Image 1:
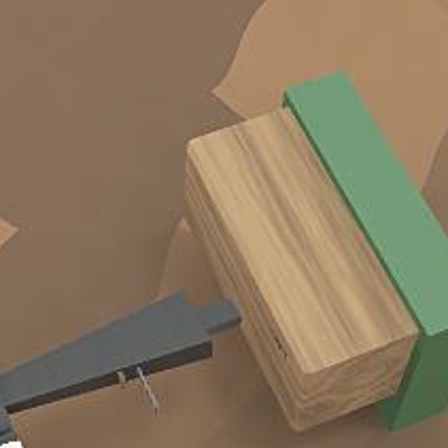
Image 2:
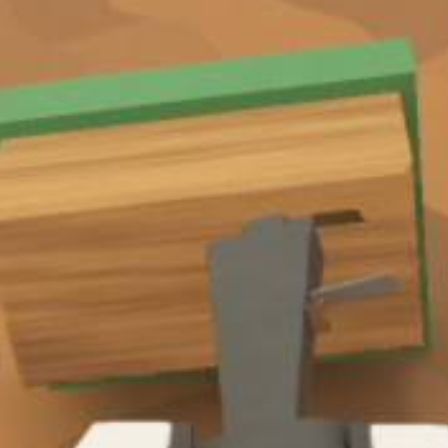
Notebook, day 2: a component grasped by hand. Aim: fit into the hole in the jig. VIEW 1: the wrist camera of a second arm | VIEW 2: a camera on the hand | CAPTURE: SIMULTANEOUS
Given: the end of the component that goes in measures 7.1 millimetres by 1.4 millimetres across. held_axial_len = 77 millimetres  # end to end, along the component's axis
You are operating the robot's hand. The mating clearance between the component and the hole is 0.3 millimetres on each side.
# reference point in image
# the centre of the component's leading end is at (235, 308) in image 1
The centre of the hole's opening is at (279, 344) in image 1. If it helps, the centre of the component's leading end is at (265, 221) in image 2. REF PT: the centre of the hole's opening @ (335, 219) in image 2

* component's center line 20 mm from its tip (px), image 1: (144, 342)
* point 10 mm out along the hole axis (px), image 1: (235, 361)
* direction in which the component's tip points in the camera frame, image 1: [0.92, -0.34, 0.20]
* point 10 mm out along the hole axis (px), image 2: (338, 254)
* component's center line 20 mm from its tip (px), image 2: (265, 297)
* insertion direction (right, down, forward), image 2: [0.02, -0.60, 0.80]
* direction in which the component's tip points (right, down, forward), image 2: [0.02, -0.60, 0.80]
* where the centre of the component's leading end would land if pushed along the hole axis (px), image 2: (265, 201)
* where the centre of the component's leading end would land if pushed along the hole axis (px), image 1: (262, 298)

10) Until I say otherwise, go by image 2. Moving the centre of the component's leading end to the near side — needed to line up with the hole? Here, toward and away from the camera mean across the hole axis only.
no

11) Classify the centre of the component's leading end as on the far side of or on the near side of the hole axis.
near side

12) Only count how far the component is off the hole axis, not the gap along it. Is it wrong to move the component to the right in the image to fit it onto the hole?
No

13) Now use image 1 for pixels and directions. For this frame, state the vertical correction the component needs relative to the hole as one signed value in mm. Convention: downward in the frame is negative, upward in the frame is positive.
-10.0 mm

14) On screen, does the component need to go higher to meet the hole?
No

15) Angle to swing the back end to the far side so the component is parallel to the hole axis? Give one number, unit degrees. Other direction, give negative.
0
